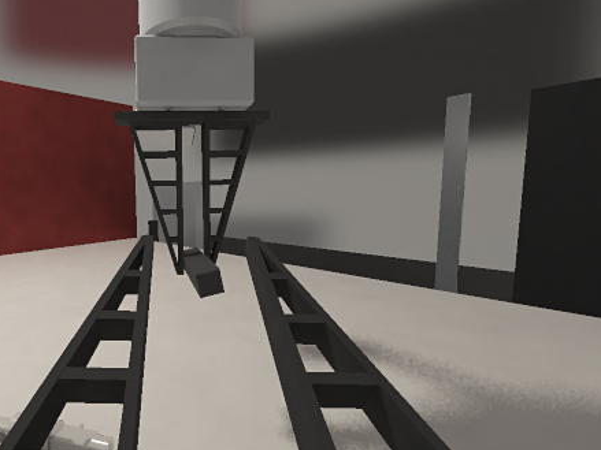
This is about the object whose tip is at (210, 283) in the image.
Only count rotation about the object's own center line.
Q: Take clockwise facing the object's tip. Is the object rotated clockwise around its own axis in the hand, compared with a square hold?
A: No

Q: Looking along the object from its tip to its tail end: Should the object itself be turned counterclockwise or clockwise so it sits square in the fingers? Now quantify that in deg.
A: 12° clockwise
